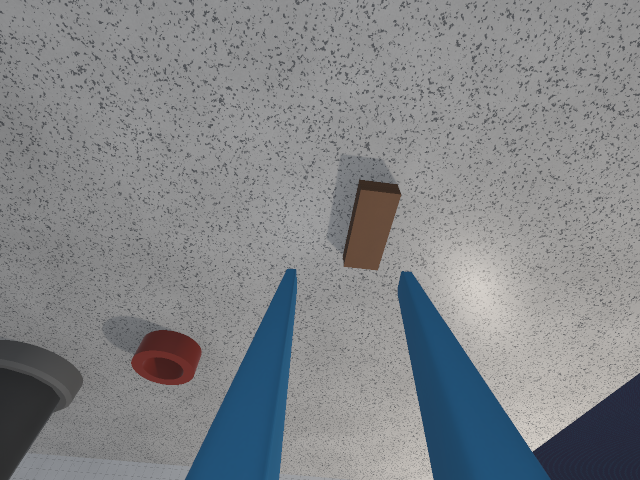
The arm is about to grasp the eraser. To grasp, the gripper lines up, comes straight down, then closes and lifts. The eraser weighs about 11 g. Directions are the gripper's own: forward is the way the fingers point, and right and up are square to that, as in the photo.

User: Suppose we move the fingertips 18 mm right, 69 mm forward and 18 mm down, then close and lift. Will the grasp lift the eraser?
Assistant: Yes

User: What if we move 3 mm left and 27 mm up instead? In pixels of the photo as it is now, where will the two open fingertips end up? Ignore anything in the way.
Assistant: (285, 220) and (402, 223)

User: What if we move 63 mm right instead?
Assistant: (459, 282) and (562, 284)

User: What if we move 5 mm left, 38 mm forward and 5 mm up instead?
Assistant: (293, 215) and (377, 217)

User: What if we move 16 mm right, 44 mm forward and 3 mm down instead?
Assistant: (335, 223) and (414, 224)

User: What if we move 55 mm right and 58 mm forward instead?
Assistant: (408, 205) and (483, 207)

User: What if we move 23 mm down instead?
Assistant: (298, 316) and (390, 318)
